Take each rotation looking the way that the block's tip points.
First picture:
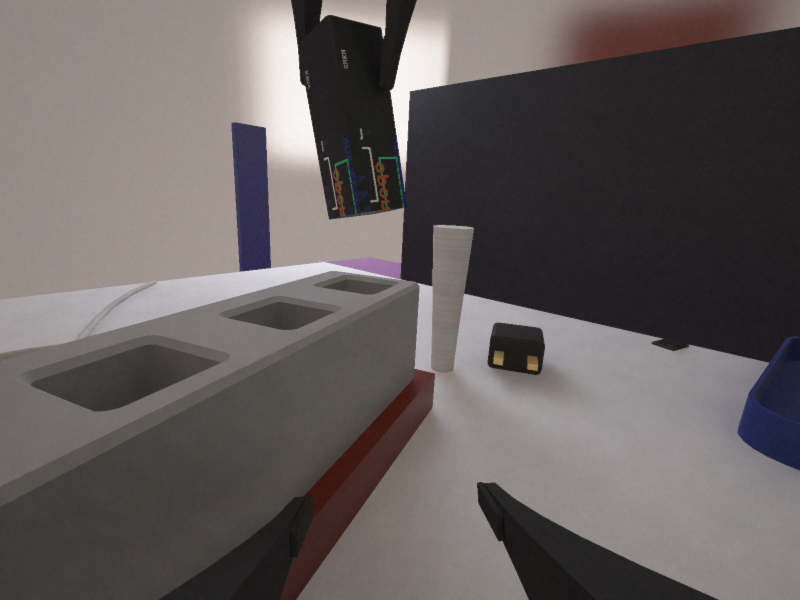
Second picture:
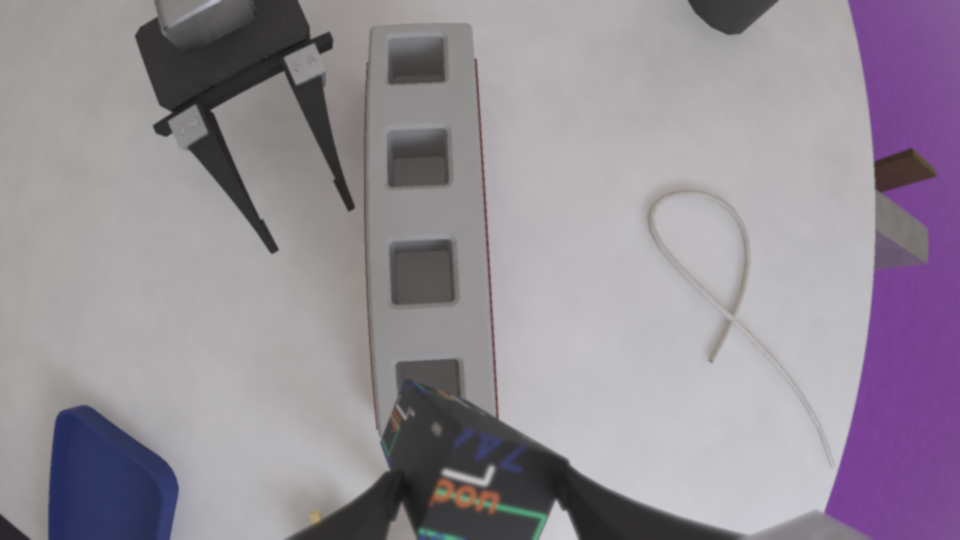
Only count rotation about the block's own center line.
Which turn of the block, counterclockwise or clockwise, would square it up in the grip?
Counterclockwise

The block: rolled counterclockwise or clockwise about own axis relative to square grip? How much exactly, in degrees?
Clockwise, 26°
